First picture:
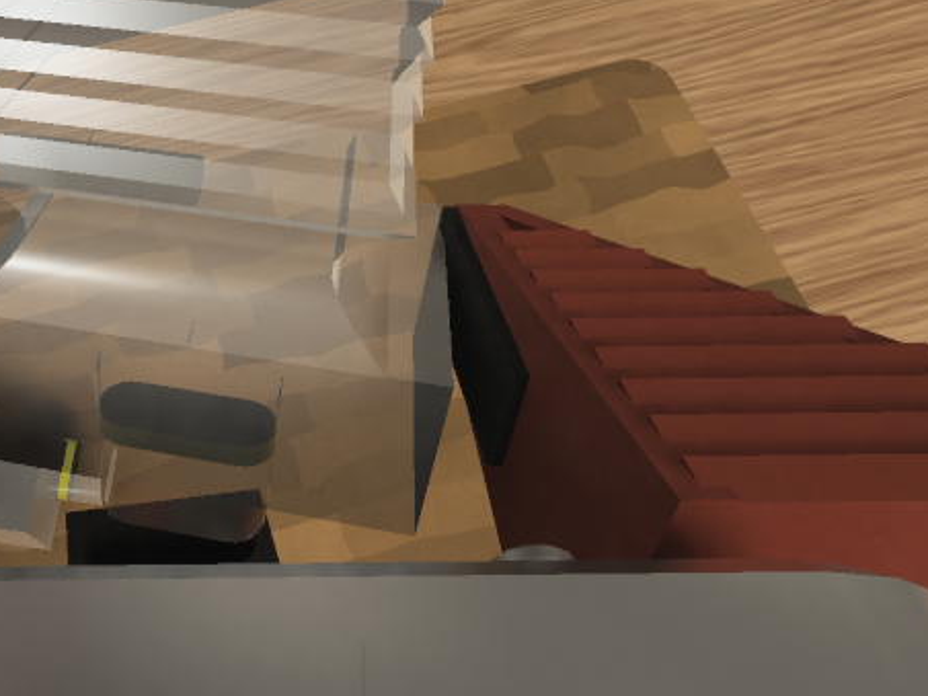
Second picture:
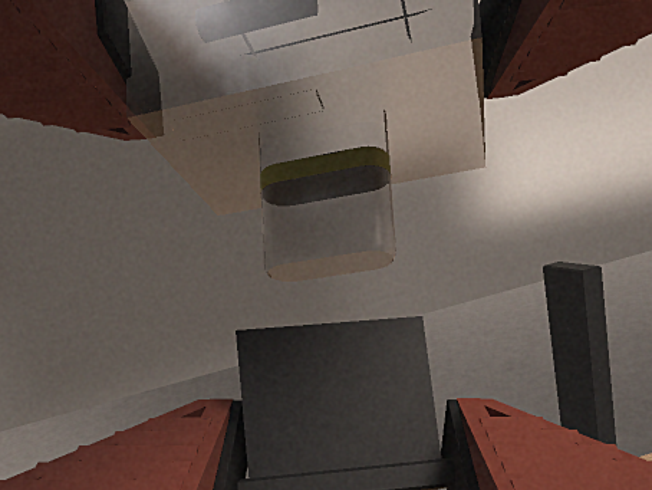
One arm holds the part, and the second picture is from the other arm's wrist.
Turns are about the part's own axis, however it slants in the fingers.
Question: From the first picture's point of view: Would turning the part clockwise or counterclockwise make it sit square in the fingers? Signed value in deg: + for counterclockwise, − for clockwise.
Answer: +12
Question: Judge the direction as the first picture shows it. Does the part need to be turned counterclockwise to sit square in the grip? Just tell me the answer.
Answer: yes
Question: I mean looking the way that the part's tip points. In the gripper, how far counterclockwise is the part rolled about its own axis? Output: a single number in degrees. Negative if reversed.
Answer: -12
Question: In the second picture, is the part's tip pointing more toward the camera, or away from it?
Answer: toward
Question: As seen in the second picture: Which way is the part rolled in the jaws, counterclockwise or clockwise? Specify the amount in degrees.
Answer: 12 deg counterclockwise
